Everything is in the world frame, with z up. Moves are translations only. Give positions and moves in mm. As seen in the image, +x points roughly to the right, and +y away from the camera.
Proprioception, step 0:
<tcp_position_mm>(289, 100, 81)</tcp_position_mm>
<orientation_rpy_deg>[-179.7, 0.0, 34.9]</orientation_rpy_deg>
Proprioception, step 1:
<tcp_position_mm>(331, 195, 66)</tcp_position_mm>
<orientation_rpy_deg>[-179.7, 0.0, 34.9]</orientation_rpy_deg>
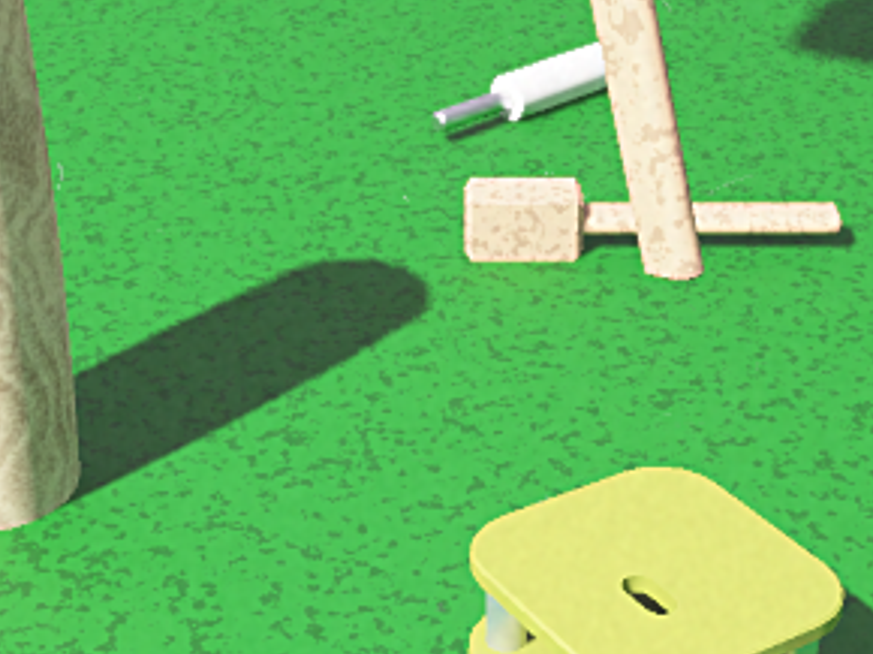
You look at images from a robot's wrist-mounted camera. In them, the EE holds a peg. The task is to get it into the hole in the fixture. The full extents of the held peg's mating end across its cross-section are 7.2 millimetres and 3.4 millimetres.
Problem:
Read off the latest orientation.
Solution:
[-179.7, 0.0, 34.9]

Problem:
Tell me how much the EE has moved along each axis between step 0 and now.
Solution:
(42, 95, -15)
